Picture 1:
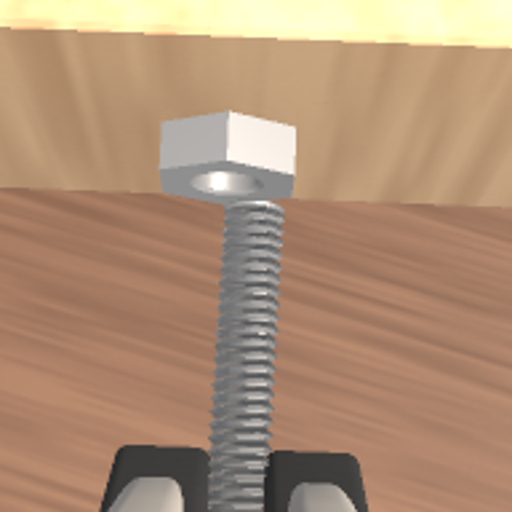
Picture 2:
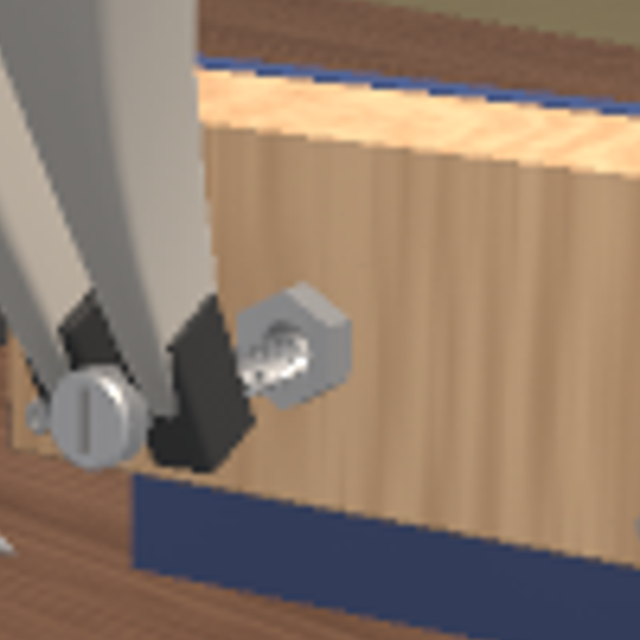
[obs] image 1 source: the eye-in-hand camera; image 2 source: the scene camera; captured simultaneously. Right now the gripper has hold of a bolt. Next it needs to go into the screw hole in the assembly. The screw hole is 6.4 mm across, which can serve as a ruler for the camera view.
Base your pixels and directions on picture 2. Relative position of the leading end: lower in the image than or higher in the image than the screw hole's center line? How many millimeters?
lower, 1.2 mm
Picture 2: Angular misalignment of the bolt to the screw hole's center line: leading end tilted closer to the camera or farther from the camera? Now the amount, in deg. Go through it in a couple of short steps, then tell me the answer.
Leading end at (291, 358)
30 mm back along its center line: (140, 404)
If it were straight, that would be at (144, 413)
The difference has a component of 1.7 px farther from the camera
At about 7.04 px/mm, that's 1.7 / 7.04 = 0.2 mm
Its back end leans asin(0.2 / 30) = 0° that way
Answer: 0°
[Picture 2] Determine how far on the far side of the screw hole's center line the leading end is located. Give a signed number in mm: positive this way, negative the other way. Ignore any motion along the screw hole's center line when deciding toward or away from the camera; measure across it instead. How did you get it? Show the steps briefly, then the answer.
Picture 2: leading end at (291, 358), screw hole at (282, 350)
Picture 1: leading end at (254, 208), screw hole at (226, 184)
Let g be the gap along the axis, d the offset away from picture 2's camera, and s the offset downward in picture 2
s ≈ 1.2 mm
In picture 2 it looks -0.7 mm out along the axis: 0.58 g + 0.81 d = -0.7
In picture 1 it looks 2.2 mm out along the axis: 0.96 g + 0.13 d + 0.27 s = 2.2
Solving: g = 2.3 mm, d = -2.5 mm
Answer: -2.5
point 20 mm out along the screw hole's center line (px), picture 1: (217, 393)
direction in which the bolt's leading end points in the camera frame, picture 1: [0.06, -0.93, 0.37]
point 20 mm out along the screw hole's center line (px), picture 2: (186, 386)
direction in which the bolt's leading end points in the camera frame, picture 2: [0.67, -0.21, 0.72]
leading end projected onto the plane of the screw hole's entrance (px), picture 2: (302, 354)
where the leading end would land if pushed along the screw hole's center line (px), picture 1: (255, 185)
